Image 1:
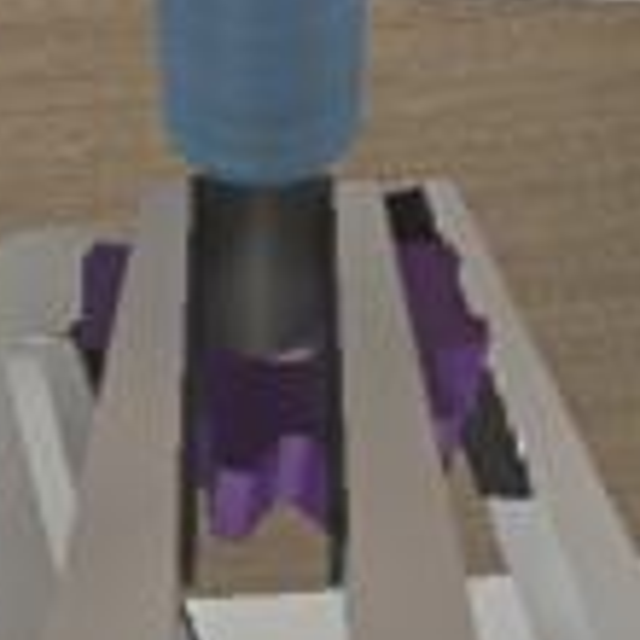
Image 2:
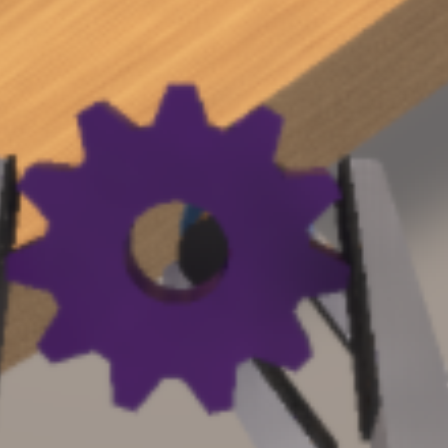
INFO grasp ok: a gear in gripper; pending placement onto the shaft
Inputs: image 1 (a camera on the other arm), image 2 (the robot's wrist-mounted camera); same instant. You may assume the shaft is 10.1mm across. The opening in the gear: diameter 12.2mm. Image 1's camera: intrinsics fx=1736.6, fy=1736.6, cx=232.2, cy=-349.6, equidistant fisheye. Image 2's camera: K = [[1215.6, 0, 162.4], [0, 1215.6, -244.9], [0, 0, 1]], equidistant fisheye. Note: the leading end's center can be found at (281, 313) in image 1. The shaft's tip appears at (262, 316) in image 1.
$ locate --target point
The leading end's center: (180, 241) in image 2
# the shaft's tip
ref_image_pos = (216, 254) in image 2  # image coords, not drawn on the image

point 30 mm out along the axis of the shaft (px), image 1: (261, 493)
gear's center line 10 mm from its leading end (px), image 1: (272, 379)
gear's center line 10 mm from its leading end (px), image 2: (176, 252)
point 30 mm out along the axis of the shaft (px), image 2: (185, 295)
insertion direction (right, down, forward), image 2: [0.15, 0.26, 0.96]
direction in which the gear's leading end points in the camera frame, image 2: [0.06, 0.26, 0.96]
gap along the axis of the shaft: 4.7 mm
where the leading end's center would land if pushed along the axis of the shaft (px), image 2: (185, 236)
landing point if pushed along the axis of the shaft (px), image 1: (281, 281)
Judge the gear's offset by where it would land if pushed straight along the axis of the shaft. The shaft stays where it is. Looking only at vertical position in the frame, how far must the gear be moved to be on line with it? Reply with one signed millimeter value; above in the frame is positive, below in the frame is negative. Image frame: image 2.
-2.4 mm
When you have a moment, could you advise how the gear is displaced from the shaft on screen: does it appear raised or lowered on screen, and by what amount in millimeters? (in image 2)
Raised, 2.4 mm
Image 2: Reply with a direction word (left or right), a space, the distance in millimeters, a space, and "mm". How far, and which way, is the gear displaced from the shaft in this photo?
left 3.9 mm
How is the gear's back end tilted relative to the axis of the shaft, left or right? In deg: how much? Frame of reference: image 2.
right, 5.1 degrees
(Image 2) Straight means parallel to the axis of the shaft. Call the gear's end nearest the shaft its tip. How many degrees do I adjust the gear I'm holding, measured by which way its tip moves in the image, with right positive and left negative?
5.1°
